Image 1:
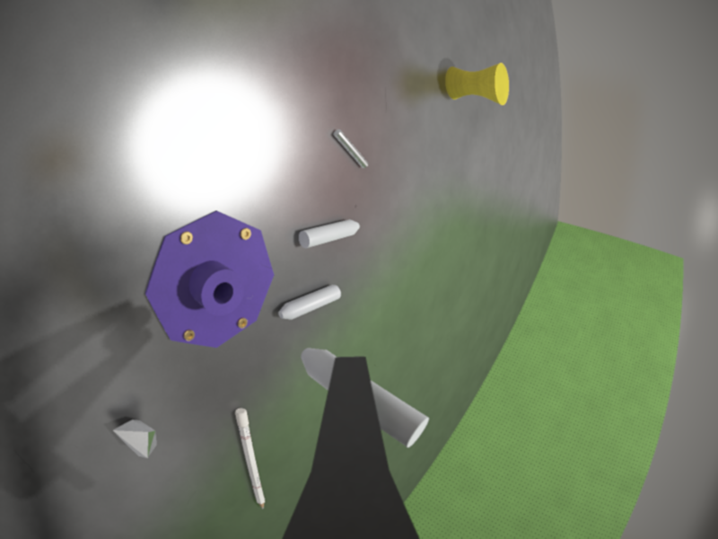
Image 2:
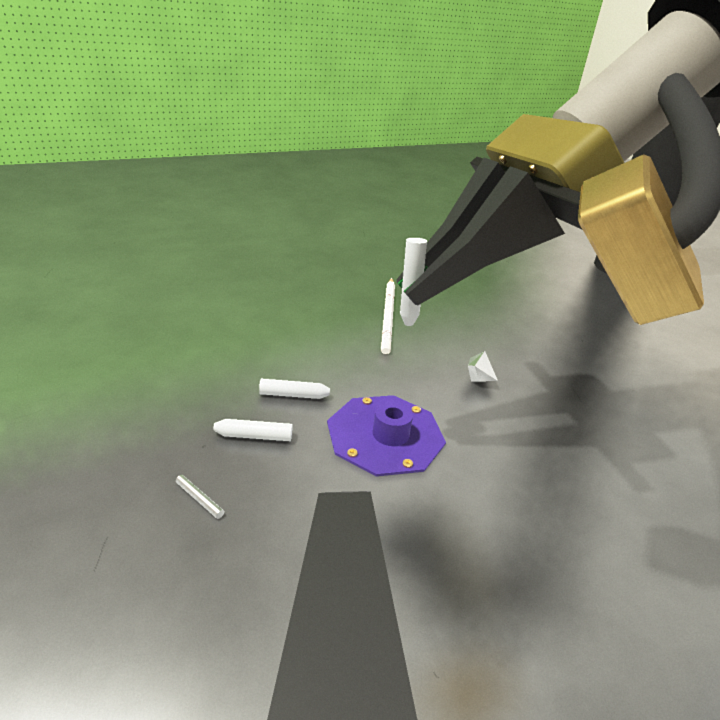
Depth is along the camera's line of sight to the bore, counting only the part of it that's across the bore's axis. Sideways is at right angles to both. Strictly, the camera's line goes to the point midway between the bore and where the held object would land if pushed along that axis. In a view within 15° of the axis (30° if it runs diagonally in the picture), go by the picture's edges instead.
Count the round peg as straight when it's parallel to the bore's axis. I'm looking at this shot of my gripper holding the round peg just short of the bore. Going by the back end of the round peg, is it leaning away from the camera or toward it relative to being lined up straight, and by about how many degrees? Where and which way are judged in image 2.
Away from the camera, 7°
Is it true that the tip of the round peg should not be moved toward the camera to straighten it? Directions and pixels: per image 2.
Yes
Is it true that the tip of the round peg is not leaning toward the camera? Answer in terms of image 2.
No
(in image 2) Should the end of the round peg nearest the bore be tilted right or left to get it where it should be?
left
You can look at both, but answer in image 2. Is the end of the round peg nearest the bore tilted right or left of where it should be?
right
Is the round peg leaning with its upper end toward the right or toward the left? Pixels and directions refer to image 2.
Its upper end is leaning toward the left.
